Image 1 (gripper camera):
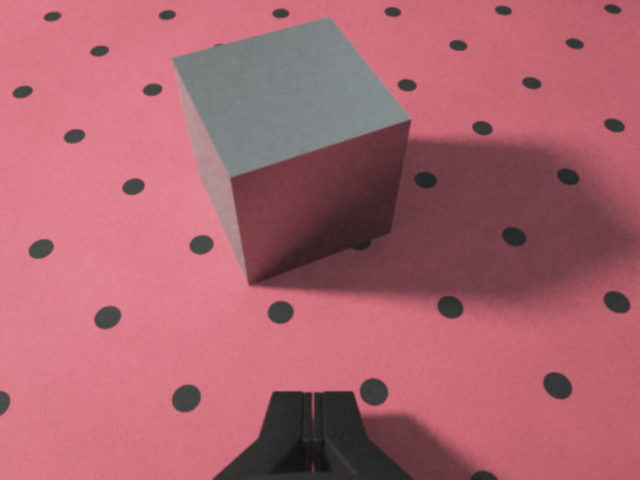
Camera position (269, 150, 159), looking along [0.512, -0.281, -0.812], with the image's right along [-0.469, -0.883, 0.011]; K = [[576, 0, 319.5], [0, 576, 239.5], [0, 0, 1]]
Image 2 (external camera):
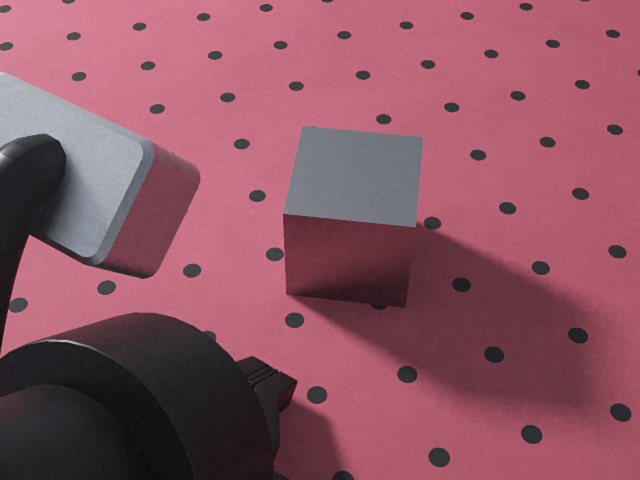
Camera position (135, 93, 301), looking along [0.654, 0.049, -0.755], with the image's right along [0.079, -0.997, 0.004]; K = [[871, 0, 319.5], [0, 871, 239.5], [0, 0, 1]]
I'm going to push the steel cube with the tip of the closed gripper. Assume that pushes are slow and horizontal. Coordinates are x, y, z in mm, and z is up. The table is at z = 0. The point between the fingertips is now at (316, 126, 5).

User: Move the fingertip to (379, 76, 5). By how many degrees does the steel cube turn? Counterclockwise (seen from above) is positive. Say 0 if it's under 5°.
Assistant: 30
